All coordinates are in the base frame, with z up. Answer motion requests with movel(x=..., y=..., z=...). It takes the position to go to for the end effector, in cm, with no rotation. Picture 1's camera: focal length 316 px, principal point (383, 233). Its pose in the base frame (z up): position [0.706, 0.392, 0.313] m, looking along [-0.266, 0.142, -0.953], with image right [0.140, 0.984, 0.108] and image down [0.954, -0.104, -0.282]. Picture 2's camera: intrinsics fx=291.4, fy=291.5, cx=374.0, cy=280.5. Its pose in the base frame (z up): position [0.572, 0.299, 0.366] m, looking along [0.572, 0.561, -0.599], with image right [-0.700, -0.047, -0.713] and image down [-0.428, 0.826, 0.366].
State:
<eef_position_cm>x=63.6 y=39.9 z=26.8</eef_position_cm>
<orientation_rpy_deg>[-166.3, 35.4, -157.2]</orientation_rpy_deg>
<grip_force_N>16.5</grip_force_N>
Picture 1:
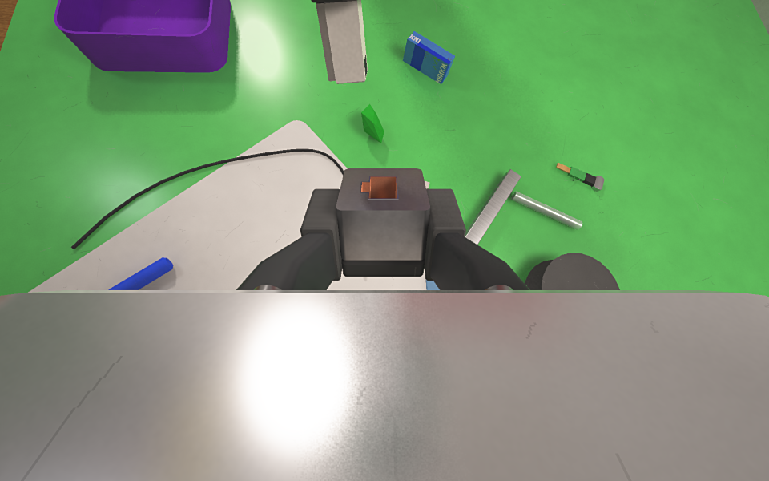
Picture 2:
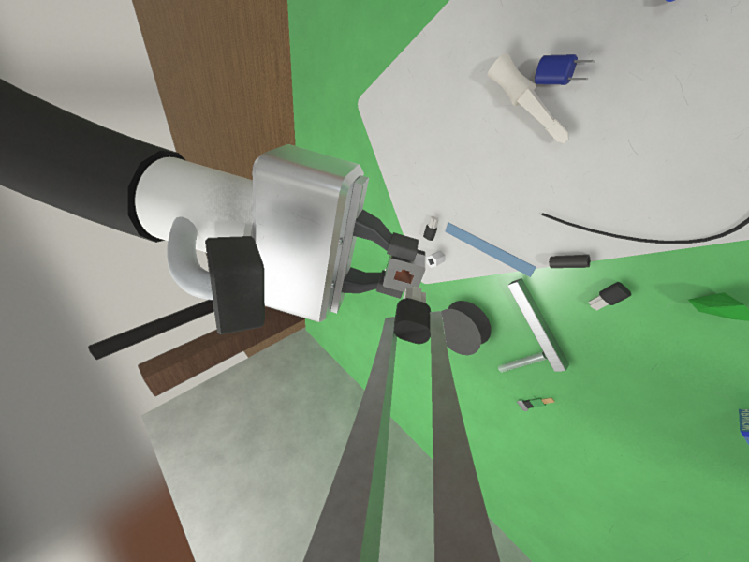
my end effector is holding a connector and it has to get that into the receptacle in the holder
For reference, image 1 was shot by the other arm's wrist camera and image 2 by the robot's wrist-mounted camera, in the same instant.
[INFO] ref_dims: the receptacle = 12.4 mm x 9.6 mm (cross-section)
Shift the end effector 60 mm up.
movel(x=63.6, y=39.9, z=32.8)
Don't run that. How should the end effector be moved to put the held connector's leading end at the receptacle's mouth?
movel(x=65.8, y=40.5, z=25.2)
